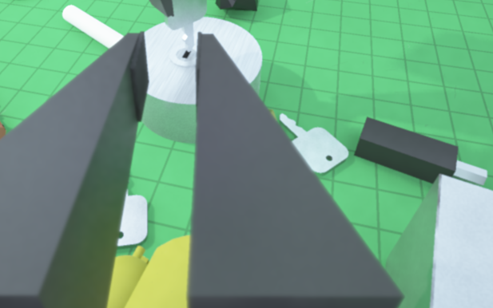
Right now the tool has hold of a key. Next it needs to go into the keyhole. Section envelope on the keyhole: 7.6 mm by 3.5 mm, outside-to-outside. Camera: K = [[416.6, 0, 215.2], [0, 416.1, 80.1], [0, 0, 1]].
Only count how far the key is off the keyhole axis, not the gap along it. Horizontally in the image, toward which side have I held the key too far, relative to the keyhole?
The right.
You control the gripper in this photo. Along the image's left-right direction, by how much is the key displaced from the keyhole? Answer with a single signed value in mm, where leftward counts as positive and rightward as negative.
-1.4 mm
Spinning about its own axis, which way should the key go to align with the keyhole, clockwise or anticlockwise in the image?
It should go anticlockwise.
